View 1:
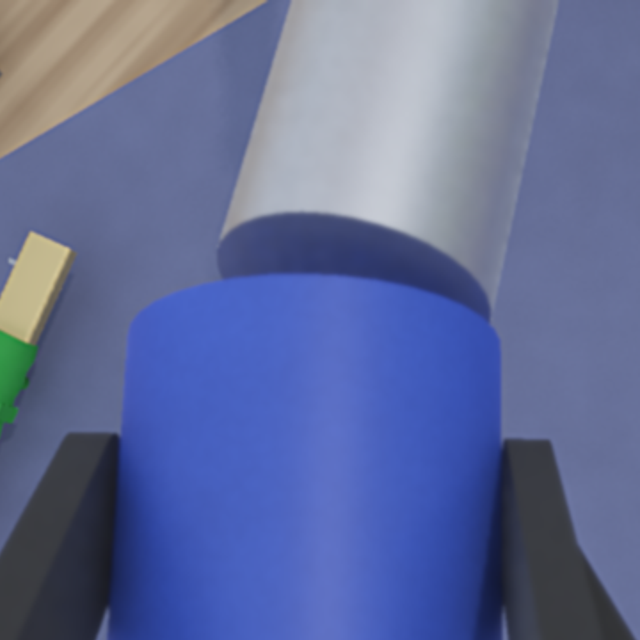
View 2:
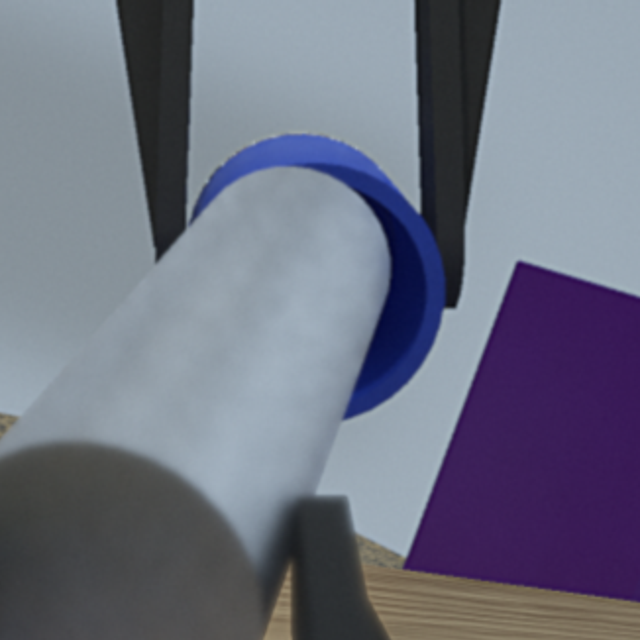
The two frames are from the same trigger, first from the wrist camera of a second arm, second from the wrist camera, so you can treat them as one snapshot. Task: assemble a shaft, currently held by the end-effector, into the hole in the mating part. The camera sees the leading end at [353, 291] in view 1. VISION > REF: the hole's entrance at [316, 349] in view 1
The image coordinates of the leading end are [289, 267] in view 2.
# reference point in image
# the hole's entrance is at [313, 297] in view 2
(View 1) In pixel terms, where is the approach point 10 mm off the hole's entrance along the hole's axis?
[318, 252]

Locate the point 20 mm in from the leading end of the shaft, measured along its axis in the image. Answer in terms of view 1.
[398, 114]

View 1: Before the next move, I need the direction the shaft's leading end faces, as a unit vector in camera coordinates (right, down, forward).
[-0.21, 0.91, -0.36]

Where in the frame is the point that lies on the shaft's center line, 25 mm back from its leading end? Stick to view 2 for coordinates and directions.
[254, 326]

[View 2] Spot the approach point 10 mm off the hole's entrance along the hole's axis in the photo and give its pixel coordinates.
[317, 313]

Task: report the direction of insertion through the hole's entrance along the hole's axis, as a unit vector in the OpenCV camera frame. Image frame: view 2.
[-0.01, -0.34, 0.94]

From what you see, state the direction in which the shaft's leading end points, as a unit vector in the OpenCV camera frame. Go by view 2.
[0.19, -0.42, 0.89]

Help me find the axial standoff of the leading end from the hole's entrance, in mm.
4.0

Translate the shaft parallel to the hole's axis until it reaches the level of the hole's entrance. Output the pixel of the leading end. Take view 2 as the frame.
[288, 262]

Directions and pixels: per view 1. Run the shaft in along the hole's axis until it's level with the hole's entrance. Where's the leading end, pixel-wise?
[352, 332]

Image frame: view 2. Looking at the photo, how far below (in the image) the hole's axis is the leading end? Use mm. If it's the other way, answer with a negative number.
-4.7

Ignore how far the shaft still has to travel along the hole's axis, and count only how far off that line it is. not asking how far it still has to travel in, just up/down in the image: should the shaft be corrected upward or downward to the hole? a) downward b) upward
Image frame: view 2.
a

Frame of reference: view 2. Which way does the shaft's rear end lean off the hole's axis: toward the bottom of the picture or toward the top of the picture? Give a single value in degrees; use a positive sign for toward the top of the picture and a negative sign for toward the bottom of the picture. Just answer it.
-5

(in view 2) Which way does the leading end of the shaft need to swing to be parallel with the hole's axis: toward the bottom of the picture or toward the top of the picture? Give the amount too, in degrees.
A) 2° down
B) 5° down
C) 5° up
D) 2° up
B

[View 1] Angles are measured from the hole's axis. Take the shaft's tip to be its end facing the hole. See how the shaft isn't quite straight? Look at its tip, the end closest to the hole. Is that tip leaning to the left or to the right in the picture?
Left

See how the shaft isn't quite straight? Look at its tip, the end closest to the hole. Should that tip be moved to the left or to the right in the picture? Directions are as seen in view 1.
Right
